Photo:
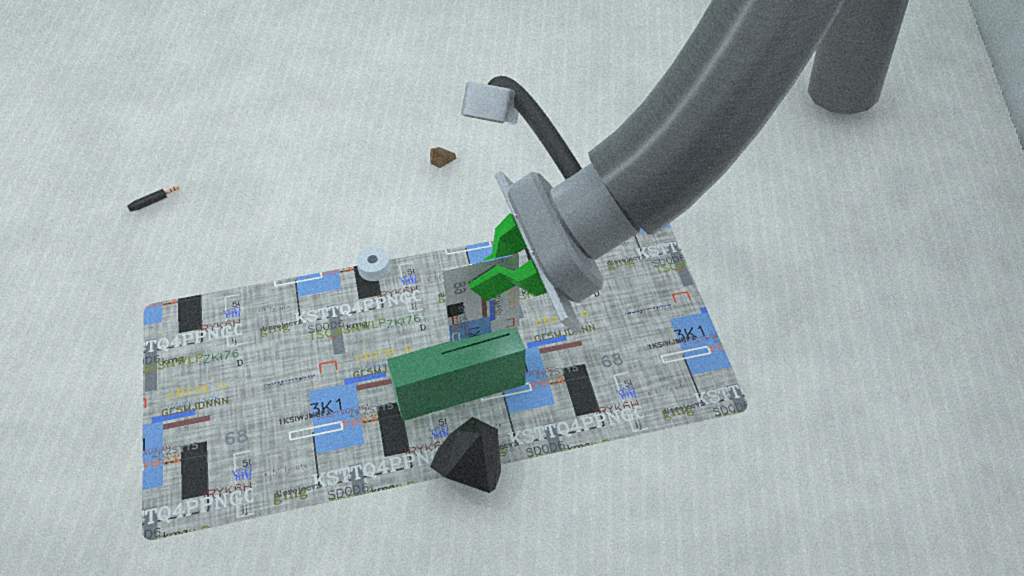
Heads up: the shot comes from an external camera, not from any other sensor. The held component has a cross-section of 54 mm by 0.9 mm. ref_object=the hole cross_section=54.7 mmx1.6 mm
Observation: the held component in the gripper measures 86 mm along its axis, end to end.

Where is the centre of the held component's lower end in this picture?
(485, 333)

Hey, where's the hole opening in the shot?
(475, 343)

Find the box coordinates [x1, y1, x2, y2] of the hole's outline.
[442, 333, 508, 354]

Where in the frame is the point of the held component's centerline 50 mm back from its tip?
(482, 293)

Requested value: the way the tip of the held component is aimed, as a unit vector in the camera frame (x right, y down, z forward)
[0.01, 0.61, 0.79]

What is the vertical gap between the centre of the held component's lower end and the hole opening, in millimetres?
11 mm

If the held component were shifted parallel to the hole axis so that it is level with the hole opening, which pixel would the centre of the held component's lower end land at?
(485, 341)

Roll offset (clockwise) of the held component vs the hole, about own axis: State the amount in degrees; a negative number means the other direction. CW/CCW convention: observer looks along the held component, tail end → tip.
3

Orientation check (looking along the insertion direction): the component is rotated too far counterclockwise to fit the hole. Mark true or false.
False

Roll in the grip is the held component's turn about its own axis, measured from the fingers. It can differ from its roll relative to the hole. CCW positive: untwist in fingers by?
+3°

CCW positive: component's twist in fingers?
-3°

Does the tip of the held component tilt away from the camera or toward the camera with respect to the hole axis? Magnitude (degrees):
Toward, 1 degree

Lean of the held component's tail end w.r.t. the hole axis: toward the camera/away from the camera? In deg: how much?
Away, 1 degree

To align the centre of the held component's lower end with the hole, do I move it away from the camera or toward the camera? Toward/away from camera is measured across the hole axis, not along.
Toward

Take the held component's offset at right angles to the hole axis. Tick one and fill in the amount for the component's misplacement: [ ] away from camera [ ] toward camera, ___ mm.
Away from camera, 2 mm
